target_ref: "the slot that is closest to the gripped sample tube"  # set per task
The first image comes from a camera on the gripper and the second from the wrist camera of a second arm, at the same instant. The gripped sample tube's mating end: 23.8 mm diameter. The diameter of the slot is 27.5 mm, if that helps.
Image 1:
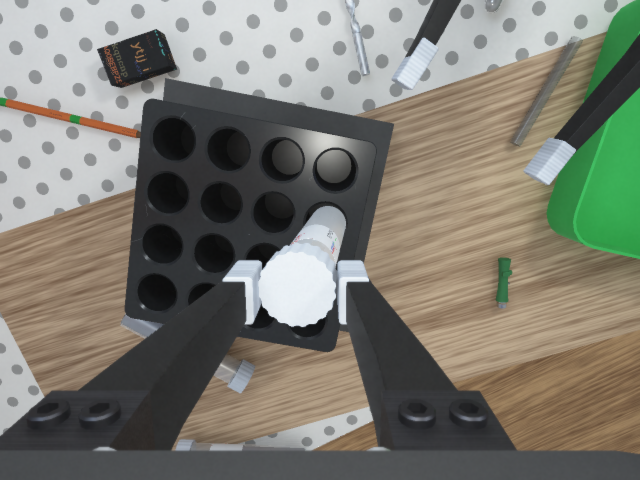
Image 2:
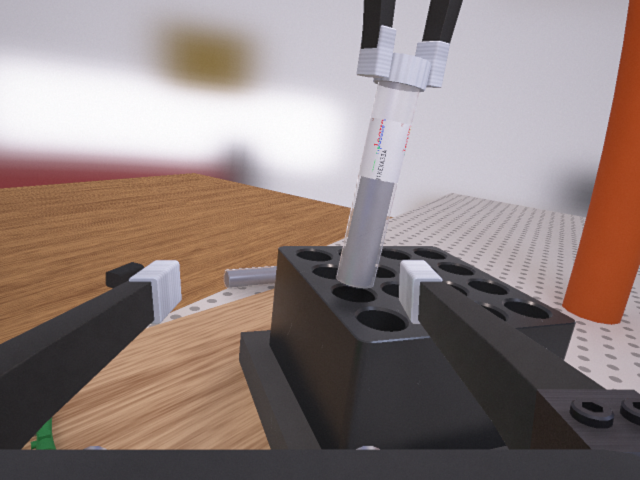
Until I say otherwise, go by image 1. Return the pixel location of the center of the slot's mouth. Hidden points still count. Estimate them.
(325, 223)
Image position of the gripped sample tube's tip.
(328, 223)
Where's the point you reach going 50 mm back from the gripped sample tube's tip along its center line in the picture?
(320, 240)
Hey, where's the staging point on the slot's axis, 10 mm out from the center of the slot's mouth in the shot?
(325, 226)
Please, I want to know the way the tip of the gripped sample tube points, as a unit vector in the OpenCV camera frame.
[0.09, -0.23, 0.97]
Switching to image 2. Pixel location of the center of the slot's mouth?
(353, 292)
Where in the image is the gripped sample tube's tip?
(354, 282)
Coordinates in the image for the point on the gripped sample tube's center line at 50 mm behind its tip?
(372, 204)
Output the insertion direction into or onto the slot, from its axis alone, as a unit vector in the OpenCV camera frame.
[-0.11, 0.95, 0.28]
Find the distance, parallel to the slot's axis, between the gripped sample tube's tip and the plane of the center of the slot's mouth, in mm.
7.4 mm
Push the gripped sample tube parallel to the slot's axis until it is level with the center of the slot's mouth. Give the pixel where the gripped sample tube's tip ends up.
(352, 293)
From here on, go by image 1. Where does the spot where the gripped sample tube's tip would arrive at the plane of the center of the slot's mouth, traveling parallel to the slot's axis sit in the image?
(328, 221)
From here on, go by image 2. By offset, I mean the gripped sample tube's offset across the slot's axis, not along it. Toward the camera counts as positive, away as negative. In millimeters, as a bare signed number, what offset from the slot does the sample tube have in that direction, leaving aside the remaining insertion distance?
2.3
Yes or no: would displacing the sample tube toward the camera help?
No
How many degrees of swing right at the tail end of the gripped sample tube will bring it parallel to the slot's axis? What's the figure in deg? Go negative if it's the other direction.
-4
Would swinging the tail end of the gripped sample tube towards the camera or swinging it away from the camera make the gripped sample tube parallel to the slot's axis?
Towards
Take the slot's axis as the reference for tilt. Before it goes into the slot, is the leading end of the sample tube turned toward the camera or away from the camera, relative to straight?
toward
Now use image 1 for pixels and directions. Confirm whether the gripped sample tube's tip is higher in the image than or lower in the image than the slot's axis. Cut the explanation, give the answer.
Higher
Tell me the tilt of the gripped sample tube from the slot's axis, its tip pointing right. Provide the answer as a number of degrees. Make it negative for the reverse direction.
+5
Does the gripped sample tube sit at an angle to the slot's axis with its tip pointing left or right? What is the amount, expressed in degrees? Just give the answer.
Right, 5 deg
